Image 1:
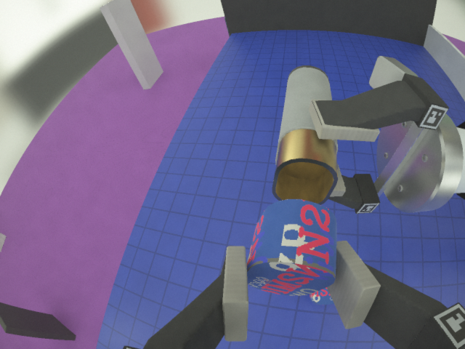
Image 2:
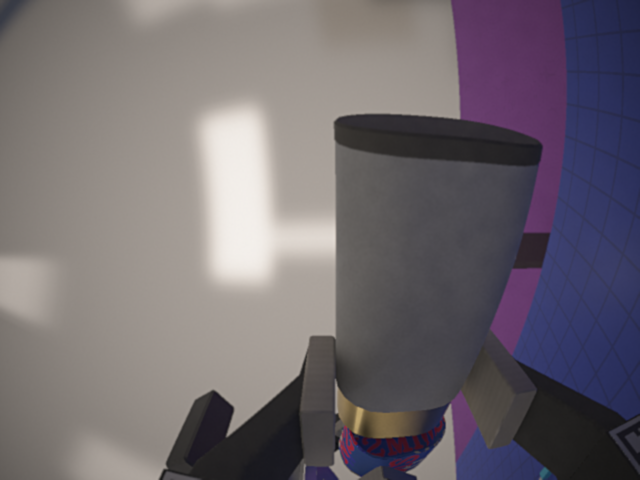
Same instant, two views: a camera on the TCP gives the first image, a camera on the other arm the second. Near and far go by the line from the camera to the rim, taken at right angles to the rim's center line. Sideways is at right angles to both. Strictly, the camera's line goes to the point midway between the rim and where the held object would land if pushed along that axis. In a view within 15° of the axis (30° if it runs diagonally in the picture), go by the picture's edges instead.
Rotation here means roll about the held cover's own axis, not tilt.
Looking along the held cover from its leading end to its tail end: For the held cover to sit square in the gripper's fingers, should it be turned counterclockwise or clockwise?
clockwise
